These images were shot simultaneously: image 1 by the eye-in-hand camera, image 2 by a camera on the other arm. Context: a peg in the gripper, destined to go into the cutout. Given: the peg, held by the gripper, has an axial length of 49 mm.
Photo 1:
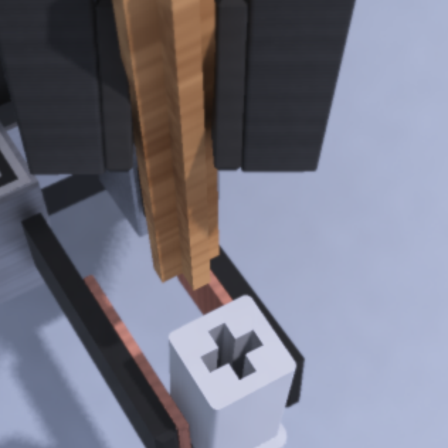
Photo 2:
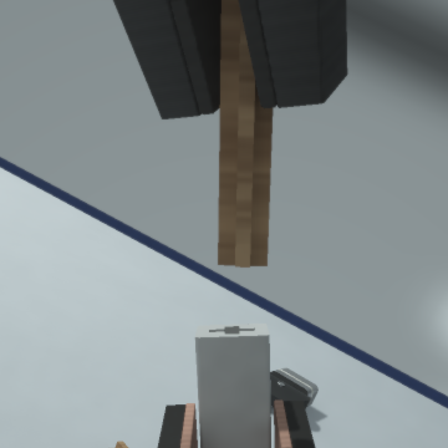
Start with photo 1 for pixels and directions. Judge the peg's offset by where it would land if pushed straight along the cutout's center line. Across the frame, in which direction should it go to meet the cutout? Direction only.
right
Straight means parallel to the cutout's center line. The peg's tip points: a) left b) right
b
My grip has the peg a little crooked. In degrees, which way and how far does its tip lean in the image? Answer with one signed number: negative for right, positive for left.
-3°
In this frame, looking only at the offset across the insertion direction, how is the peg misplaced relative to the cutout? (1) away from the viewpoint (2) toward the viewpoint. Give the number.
1
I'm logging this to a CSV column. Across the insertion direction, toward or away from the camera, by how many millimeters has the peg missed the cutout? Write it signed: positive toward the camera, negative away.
-5.9
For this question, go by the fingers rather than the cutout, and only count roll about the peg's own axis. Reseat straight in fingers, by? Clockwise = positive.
+28°
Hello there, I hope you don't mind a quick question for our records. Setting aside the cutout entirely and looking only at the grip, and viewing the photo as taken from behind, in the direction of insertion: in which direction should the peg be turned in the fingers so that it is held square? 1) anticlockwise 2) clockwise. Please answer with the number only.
2
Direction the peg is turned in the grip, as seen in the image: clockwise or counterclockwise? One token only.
counterclockwise
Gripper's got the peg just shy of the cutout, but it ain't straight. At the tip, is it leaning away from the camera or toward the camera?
Away
